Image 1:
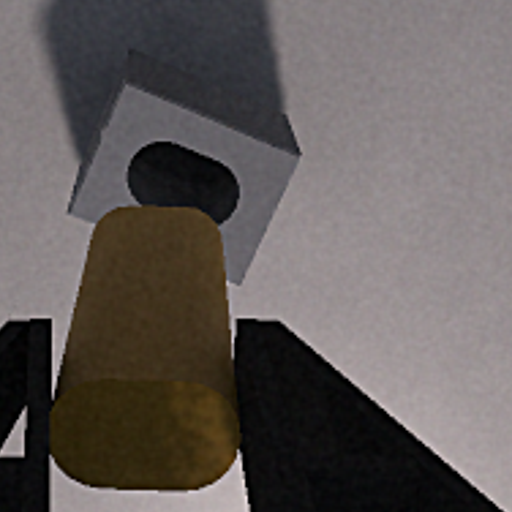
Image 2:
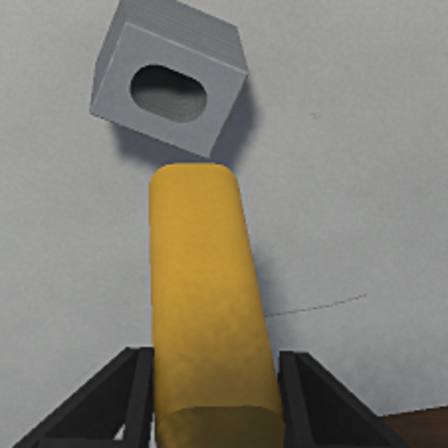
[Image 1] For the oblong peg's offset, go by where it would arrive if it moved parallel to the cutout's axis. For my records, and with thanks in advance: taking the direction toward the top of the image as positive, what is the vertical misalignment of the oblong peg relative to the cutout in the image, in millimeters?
+1.6 mm
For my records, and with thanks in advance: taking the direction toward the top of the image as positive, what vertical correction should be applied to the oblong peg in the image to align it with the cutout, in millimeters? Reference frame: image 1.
-1.6 mm
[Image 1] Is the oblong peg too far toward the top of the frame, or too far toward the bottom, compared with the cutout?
Too far toward the top
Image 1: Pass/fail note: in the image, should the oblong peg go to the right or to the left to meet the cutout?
To the right
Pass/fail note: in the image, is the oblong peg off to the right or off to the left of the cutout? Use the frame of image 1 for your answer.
Off to the left
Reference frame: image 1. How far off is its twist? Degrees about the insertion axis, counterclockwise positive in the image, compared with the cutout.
+22
